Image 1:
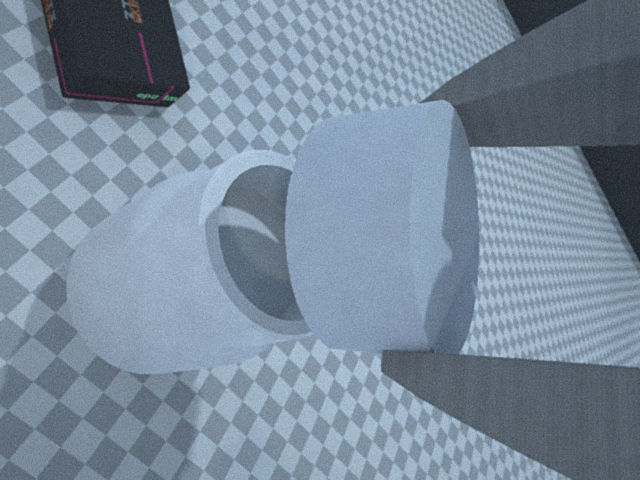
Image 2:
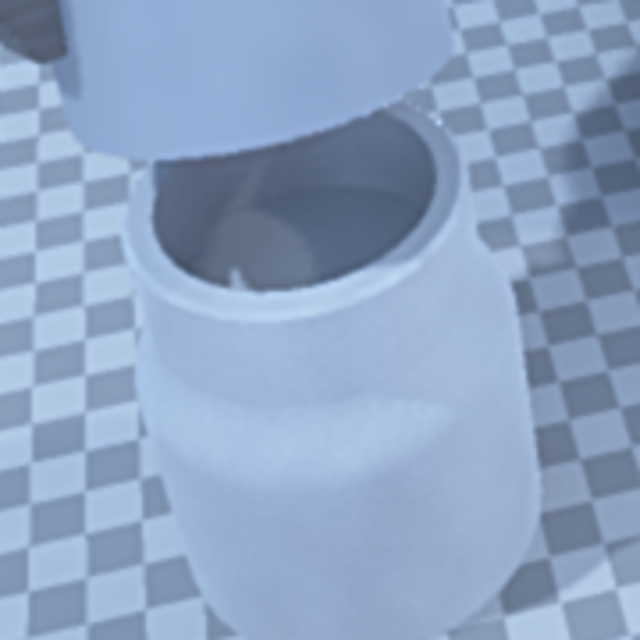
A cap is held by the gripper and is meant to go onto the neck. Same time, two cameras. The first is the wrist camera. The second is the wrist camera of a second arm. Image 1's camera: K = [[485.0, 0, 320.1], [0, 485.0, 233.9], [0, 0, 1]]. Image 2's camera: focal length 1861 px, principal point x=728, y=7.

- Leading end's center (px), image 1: x=347, y=233
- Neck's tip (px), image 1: x=286, y=240
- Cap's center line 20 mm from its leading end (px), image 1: x=437, y=230
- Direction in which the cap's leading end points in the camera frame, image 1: [-0.87, 0.02, 0.49]
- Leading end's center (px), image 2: x=266, y=80
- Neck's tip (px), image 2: x=295, y=191
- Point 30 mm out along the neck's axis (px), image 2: x=256, y=14
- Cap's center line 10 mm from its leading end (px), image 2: x=249, y=9
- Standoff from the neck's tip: 16 mm
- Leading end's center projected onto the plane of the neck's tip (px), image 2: x=287, y=174
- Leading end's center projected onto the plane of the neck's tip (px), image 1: x=298, y=249
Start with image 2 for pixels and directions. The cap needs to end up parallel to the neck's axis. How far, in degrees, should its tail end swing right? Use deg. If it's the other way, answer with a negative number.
+0.9
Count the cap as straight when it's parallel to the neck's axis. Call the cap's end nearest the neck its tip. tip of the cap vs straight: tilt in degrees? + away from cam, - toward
-19.2°
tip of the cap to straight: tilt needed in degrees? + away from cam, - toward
+19.2°
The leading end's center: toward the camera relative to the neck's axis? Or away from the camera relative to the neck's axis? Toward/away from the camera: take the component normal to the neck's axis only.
Away
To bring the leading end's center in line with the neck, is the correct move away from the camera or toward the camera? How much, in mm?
Toward, 4 mm
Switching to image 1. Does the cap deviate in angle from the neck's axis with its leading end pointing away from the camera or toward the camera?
Toward
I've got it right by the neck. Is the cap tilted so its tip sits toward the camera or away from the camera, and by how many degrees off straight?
Tip toward the camera, 11.3°
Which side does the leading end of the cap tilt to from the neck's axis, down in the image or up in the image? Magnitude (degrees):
Up, 15.7°
